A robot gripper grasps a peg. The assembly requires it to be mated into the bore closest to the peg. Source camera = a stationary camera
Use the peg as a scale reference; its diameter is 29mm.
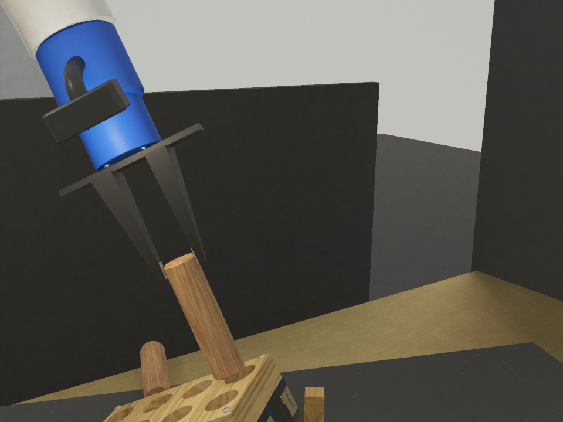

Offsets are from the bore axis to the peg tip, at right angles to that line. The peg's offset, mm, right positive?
-7 mm

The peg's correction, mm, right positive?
7 mm

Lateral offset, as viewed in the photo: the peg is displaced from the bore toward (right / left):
Left

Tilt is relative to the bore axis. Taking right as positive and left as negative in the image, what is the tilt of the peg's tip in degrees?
-3°
